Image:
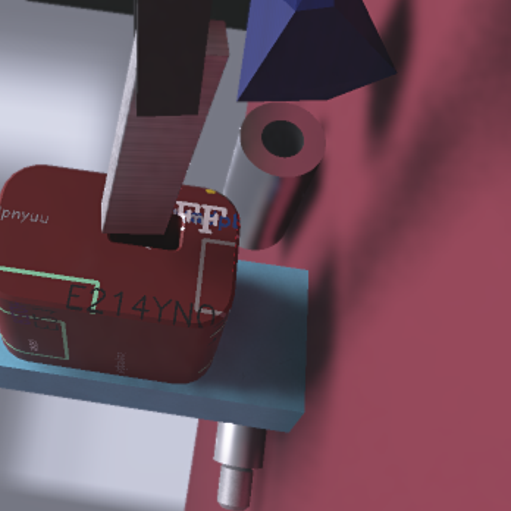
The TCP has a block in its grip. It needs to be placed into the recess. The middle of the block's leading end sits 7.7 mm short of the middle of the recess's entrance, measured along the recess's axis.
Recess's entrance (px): (146, 226)
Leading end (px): (132, 219)
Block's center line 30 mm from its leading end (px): (152, 146)
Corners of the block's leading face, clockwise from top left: (101, 203), (162, 205), (164, 234), (101, 233)
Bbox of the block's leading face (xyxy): [101, 203, 164, 234]
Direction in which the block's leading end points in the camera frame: [-0.15, 0.53, 0.83]
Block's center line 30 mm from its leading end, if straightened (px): (137, 144)
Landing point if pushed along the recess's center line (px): (131, 235)
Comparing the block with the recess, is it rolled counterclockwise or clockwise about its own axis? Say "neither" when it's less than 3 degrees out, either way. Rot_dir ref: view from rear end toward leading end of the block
Counterclockwise
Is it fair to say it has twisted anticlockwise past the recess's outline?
Yes
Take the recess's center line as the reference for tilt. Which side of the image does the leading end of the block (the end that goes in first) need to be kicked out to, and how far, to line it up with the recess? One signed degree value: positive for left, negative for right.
-6°
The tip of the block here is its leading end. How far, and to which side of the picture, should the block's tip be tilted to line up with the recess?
6° to the right
